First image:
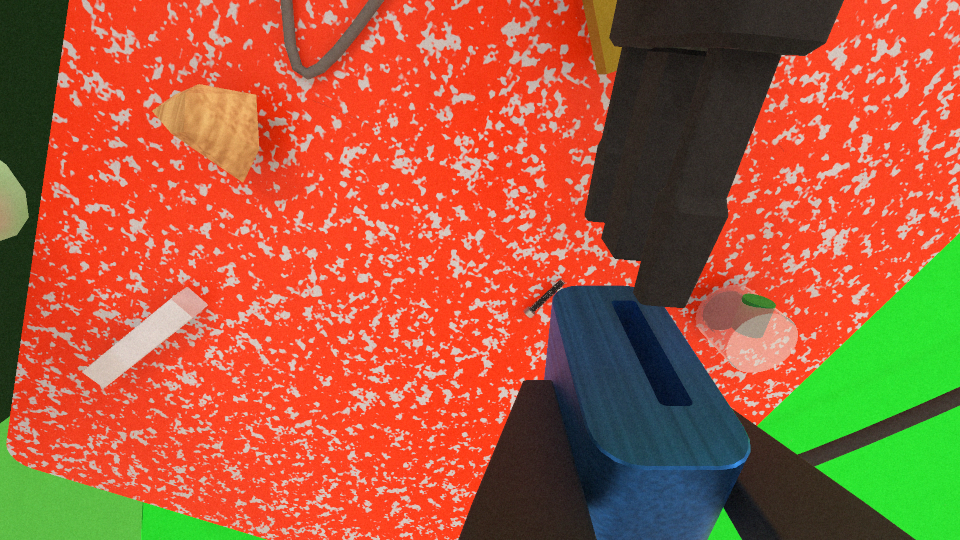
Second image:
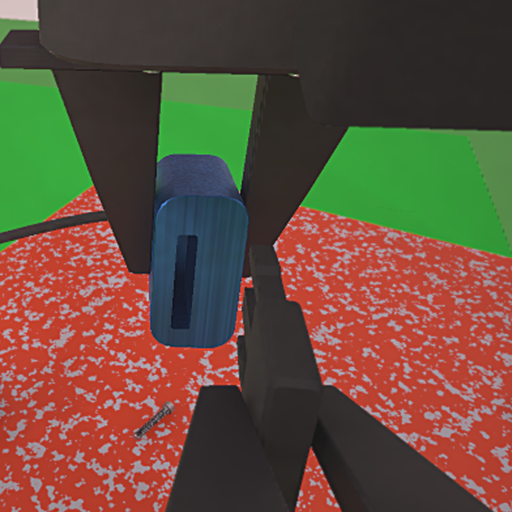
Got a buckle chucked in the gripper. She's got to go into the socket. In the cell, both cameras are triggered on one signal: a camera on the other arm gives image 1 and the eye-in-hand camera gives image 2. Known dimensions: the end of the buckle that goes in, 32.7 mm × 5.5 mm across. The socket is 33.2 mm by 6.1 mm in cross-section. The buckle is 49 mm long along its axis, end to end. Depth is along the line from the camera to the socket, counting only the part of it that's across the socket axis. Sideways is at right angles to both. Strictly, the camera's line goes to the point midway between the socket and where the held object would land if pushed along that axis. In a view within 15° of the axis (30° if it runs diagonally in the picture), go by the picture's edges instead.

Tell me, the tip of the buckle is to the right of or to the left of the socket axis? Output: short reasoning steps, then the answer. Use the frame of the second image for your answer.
Tip at (254, 298), socket at (183, 284)
Gap along the axis ≈ 29.7 mm
Pushed straight in, it lands at (235, 242)
Its miss has a component of 59.7 px right
Scale that way ≈ 3.4 px/mm
Offset = 59.7 / 3.4 = 17.6 mm
Final answer: right
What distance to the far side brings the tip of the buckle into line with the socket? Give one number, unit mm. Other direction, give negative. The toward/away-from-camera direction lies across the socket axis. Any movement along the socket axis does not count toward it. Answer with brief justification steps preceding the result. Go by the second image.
The second image: tip at (254, 298), socket at (183, 284)
The first image: tip at (624, 251), socket at (645, 344)
Let g be the gap along the axis, d the offset away from the second image's camera, and s the offset to the right in the second image
s ≈ 17.5 mm
In the second image it looks 5.4 mm out along the axis: 0.52 g + 0.85 d - 0.08 s = 5.4
In the first image it looks 12.2 mm out along the axis: 0.8 g + 0.44 d - 0.41 s = 12.2
Solving: g = 29.9 mm, d = -10.3 mm
Final answer: +10.3
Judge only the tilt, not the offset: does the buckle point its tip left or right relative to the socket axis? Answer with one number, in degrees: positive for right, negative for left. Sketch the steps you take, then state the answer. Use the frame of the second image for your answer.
Tip at (254, 298)
30 mm back along its center line: (267, 385)
If it were straight, that would be at (283, 382)
The difference has a component of 15.8 px left
At about 5.25 px/mm, that's 15.8 / 5.25 = 3.0 mm
Its tail end leans asin(3.0 / 30) = 6° that way, so its tip points right
Final answer: +6
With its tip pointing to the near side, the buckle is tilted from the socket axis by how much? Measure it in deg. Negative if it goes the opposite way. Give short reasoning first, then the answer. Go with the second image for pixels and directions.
If it were straight, the buckle would be seen about 34° from end-on
It's seen about 35° from end-on
Its tail end leans 35 - 34 = 1° to the far side, so its tip points to the near side
Final answer: +1
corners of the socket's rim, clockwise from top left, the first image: (610, 300), (635, 300), (694, 405), (660, 405)
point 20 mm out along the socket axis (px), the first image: (666, 261)
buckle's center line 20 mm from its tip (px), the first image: (665, 106)
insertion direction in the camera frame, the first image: [0.00, 0.87, 0.50]
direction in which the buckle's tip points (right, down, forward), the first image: [-0.09, 0.88, 0.47]
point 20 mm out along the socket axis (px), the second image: (189, 322)
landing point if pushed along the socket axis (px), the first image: (596, 397)
